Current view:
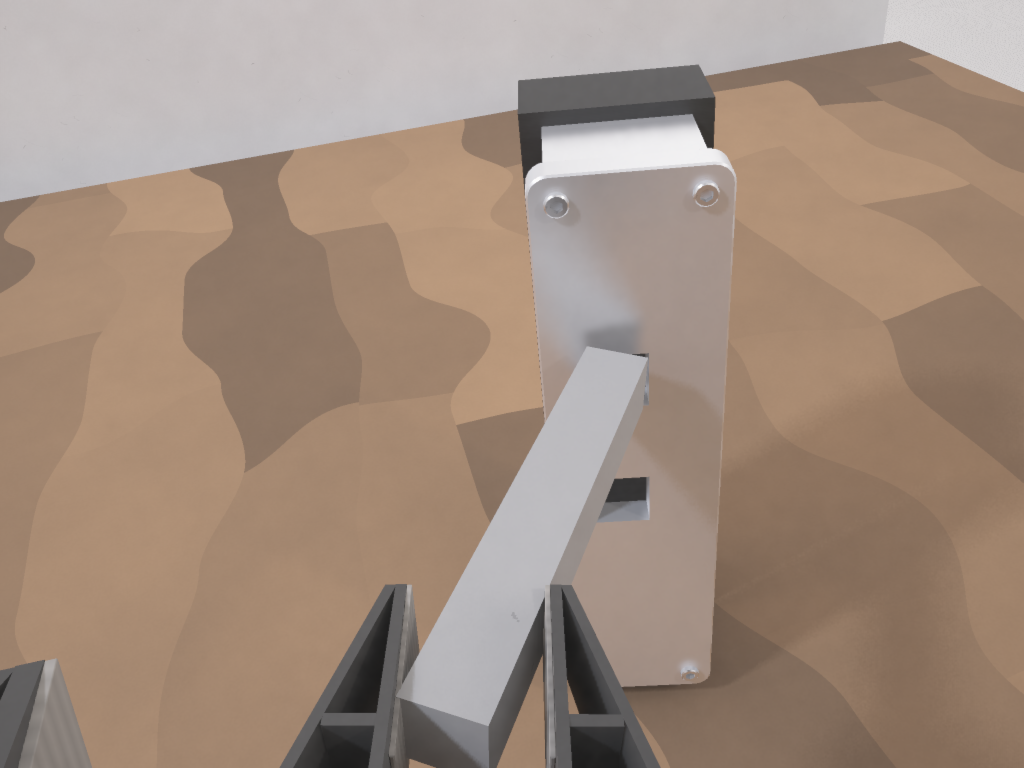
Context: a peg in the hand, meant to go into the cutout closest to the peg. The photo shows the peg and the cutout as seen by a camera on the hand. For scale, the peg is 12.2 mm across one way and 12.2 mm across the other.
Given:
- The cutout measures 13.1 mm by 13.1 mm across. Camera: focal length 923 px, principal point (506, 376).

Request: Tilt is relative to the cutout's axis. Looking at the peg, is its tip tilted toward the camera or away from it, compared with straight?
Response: away

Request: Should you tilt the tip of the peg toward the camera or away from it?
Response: toward

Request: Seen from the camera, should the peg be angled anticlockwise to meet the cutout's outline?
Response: Yes

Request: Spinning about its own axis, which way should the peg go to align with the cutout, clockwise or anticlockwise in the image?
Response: It should go anticlockwise.

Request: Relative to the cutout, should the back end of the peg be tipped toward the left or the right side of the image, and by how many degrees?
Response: Toward the right side, 18 degrees

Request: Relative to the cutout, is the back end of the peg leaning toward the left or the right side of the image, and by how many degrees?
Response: Toward the left side, 18 degrees

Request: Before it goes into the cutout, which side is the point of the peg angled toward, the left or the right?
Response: It's angled toward the right.

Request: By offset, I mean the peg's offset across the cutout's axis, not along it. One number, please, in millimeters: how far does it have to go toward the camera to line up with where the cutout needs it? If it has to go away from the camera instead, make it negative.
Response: -5 mm
